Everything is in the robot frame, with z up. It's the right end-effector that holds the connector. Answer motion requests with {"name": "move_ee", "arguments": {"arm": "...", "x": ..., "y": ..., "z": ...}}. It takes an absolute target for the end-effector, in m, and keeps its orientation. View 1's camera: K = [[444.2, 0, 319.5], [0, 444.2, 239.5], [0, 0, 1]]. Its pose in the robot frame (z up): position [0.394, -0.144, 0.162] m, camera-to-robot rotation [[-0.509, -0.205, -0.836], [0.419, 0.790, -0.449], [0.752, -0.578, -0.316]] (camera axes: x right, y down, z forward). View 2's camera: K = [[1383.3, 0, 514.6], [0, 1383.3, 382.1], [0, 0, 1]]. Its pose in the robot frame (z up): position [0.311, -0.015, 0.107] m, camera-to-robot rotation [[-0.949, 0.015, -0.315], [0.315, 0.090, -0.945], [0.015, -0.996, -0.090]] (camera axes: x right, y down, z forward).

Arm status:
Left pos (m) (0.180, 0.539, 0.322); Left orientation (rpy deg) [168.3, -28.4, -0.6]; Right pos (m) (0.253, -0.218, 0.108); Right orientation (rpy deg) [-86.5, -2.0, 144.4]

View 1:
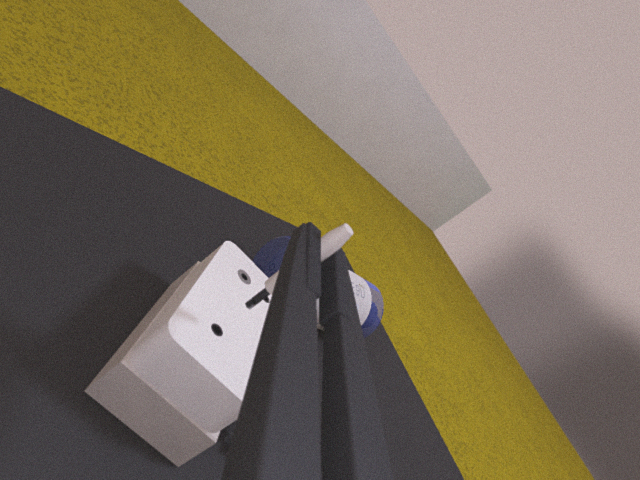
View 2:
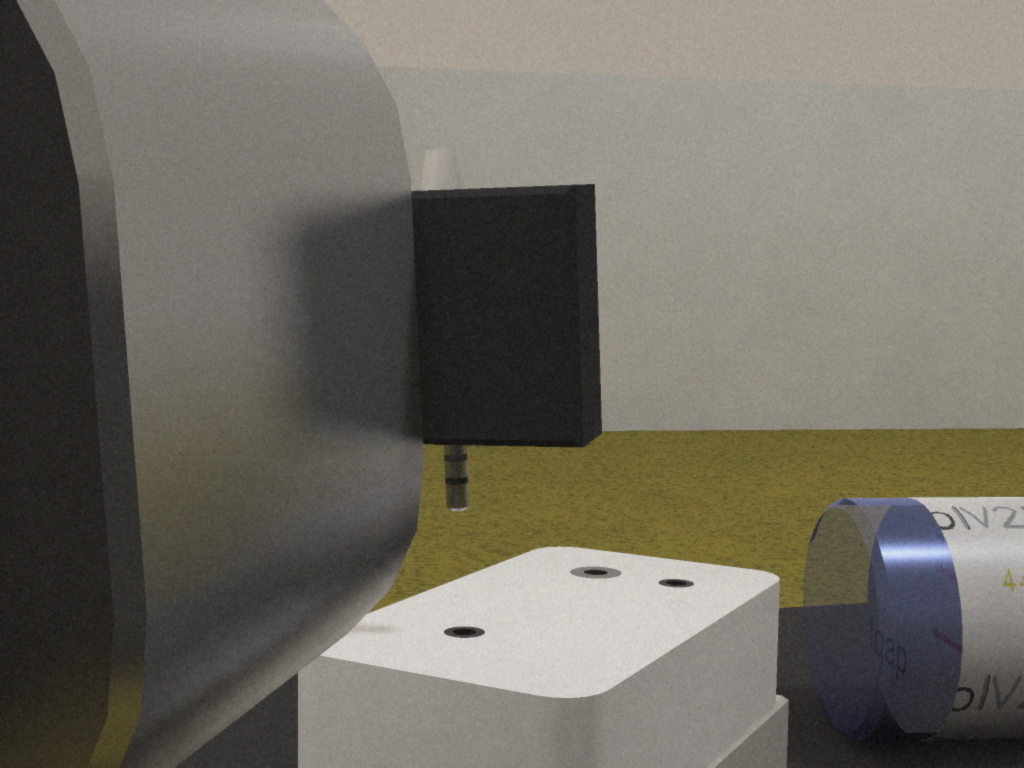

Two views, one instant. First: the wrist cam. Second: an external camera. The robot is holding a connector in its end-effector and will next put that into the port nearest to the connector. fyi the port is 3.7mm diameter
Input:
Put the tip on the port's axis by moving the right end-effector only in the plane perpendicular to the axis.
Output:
{"name": "move_ee", "arguments": {"arm": "right", "x": 0.252, "y": -0.219, "z": 0.108}}
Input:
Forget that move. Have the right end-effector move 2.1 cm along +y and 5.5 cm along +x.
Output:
{"name": "move_ee", "arguments": {"arm": "right", "x": 0.308, "y": -0.197, "z": 0.108}}
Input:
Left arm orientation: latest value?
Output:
[168.3, -28.4, -0.6]
